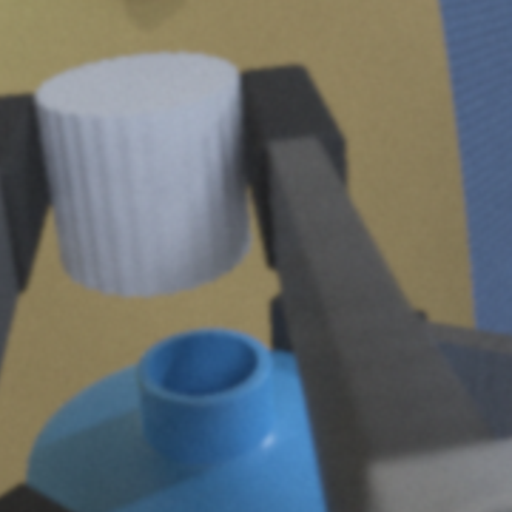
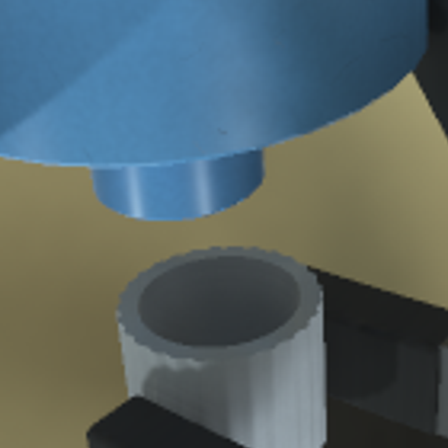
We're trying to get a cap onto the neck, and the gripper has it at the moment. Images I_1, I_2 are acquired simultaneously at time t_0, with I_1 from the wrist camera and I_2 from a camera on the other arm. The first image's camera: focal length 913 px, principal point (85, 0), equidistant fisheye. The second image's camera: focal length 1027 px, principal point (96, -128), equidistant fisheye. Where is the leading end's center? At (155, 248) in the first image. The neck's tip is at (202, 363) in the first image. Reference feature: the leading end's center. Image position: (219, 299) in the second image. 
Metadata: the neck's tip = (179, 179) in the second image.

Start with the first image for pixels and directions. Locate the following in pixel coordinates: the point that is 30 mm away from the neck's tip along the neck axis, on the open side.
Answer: (185, 183)
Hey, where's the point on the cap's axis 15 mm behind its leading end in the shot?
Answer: (144, 150)
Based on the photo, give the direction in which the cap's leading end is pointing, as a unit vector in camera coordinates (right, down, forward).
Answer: [0.13, 0.97, 0.19]
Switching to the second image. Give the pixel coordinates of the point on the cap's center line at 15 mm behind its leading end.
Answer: (226, 385)
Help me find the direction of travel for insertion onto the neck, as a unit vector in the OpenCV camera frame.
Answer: [-0.12, -0.98, -0.17]
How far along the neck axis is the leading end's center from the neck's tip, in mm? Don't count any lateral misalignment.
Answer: 20.5 mm
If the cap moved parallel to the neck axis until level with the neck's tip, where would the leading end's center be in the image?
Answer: (206, 162)
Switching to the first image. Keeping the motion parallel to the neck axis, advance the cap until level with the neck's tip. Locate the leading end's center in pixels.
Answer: (169, 366)
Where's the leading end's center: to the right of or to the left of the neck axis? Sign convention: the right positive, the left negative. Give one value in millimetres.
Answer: -5.0
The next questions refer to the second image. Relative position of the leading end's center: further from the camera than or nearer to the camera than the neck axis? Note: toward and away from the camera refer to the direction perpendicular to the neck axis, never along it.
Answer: Further
